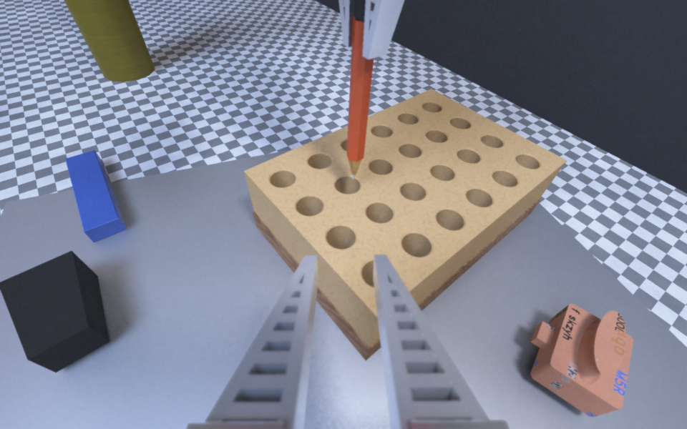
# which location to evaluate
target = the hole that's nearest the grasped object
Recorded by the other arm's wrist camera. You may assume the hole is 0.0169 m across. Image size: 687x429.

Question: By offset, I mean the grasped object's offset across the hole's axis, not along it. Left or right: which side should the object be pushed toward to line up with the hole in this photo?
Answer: left
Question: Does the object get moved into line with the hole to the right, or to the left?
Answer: left
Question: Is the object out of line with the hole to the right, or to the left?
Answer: right
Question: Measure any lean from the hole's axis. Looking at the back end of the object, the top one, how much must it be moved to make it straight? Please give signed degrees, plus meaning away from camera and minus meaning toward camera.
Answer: +2°
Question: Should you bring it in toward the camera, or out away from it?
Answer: Out away from it
